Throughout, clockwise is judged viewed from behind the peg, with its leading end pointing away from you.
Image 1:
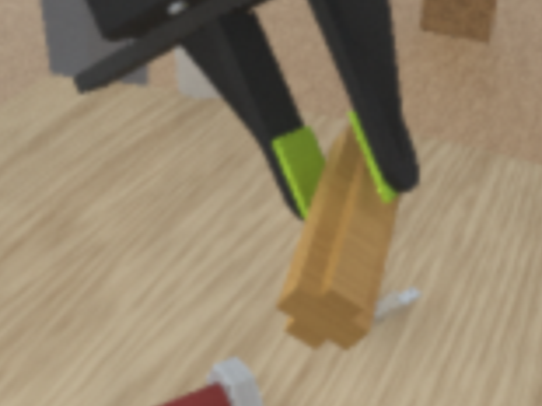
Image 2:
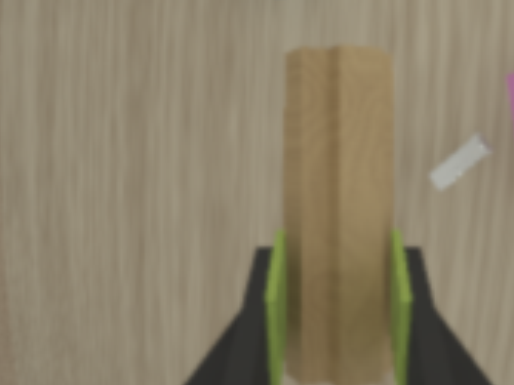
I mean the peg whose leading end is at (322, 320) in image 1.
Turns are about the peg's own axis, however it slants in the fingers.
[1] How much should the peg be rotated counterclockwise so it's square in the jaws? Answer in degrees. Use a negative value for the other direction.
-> 26
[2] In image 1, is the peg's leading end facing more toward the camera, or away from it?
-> toward
